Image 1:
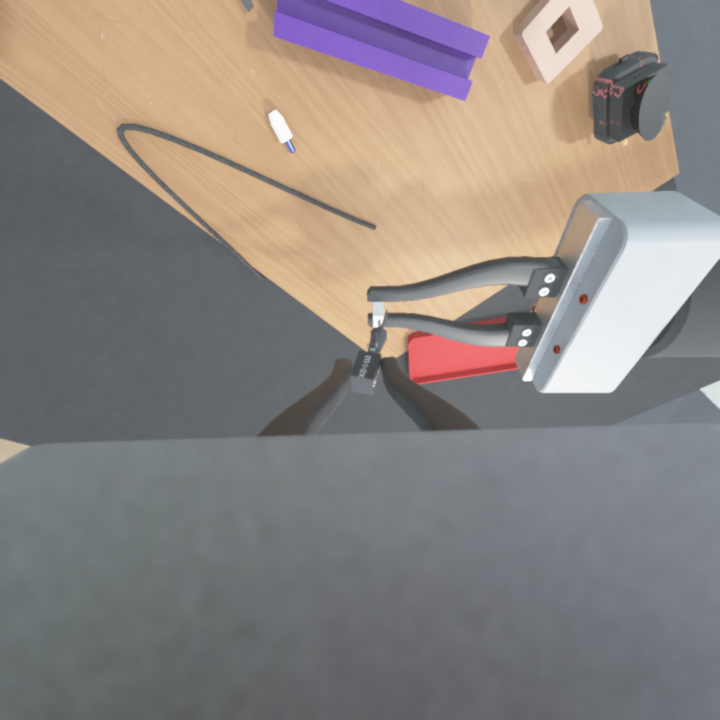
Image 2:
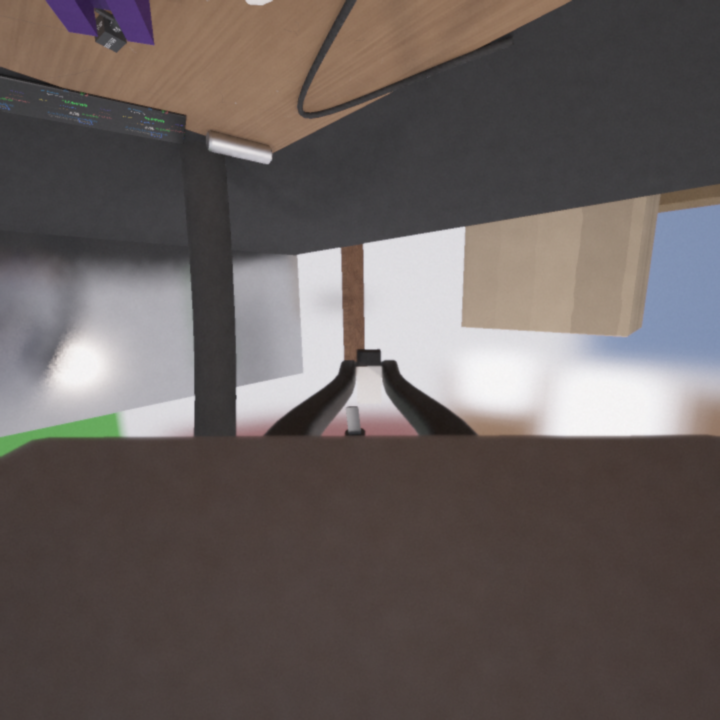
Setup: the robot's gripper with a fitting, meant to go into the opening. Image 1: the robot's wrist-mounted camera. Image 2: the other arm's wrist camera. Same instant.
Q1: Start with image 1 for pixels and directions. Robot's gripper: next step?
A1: Tilt the fitting's back end 16.9° right, pivoting on its tip. Move the fitting 4.6 mm left and 7.4 mm to the far side. Then push it straight in.

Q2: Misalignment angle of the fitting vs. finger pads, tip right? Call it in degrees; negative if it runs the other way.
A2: 16.7
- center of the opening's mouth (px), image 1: x=379, y=323
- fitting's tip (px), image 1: x=386, y=313
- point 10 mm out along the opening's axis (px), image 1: x=380, y=336
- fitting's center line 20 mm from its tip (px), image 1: x=377, y=339
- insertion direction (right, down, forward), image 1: [-0.01, -0.72, 0.70]
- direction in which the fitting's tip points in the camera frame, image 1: [0.27, -0.73, 0.62]
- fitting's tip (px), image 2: x=352, y=406
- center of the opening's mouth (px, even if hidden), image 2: x=369, y=401
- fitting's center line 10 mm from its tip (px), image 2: x=353, y=423
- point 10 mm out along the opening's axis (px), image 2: x=369, y=421
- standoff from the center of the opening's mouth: 1.0 mm
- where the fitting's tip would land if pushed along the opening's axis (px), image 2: x=351, y=404
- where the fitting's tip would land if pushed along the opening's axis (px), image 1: x=386, y=312
